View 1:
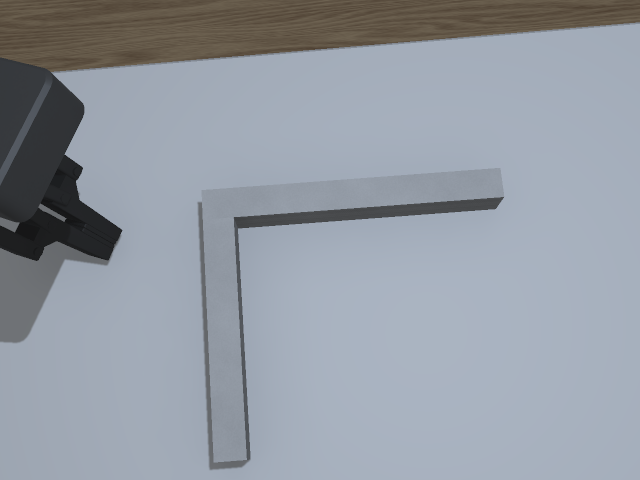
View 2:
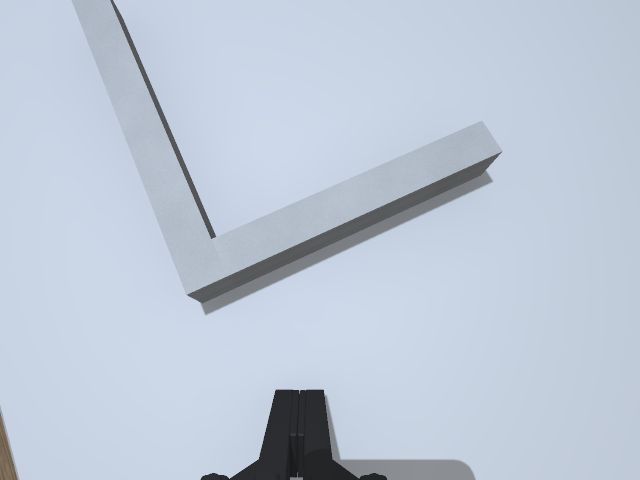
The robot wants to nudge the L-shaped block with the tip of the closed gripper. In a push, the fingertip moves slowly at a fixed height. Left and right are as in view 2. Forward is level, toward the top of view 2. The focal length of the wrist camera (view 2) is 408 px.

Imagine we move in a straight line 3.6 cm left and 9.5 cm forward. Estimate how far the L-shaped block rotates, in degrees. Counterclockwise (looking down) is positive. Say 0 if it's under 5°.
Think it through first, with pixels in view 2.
The push goes from (299, 409) to (222, 183).
In view 2, it goes mostly up.
The center of mass is at (238, 162). Projected to the push's height, it's at (240, 168).
The push's line passes left of the center of mass.
Pushing up, left of the center of mass, turns it clockwise.
Answer: -17

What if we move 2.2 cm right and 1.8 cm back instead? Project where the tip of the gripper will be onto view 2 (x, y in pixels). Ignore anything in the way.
(356, 459)
